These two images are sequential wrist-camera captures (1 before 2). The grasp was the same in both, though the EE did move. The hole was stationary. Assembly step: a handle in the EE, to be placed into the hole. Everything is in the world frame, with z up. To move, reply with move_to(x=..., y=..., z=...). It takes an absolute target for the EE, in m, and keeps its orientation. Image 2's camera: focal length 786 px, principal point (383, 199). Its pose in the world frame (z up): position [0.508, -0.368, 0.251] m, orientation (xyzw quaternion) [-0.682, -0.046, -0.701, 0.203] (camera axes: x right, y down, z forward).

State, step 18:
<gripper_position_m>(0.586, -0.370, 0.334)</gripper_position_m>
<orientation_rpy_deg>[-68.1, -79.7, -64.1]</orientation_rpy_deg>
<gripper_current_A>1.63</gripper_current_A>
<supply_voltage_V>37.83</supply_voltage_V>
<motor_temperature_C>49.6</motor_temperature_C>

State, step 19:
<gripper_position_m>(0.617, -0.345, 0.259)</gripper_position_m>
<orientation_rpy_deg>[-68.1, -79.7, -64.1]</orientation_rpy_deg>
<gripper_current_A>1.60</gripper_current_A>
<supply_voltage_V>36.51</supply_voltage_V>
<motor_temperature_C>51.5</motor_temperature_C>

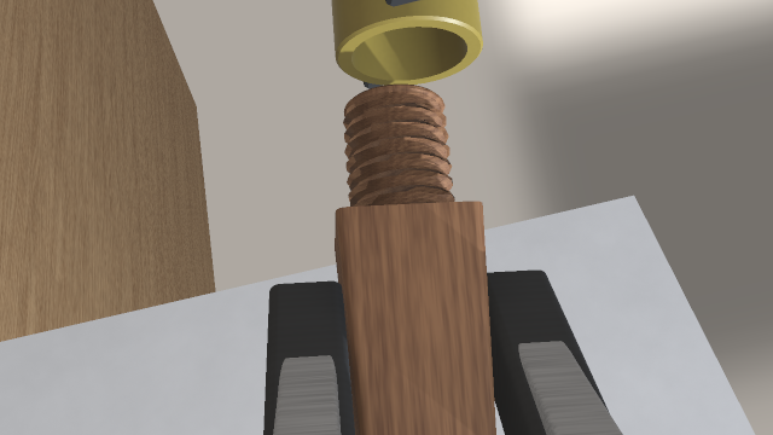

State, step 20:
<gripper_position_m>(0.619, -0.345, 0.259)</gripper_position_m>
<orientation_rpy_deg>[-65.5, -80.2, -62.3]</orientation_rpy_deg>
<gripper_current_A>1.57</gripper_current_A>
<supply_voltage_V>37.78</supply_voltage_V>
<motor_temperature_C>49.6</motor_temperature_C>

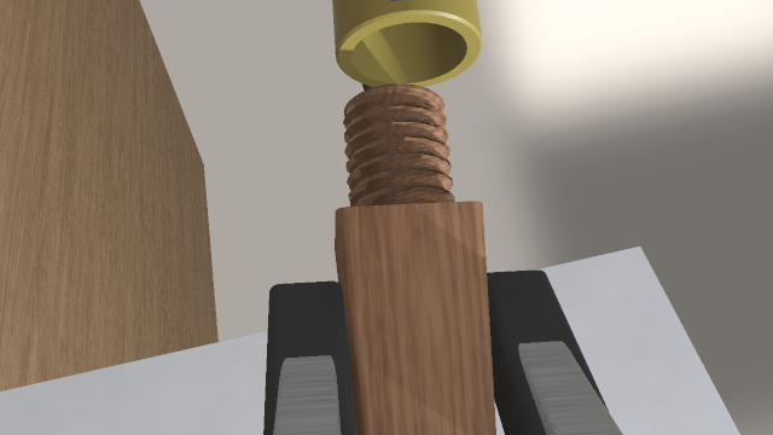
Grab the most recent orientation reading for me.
[-65.5, -80.2, -62.3]
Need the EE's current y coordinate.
-0.345 m
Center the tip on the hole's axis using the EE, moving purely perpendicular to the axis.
move_to(x=0.614, y=-0.345, z=0.262)
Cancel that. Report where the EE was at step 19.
(0.617, -0.345, 0.259)
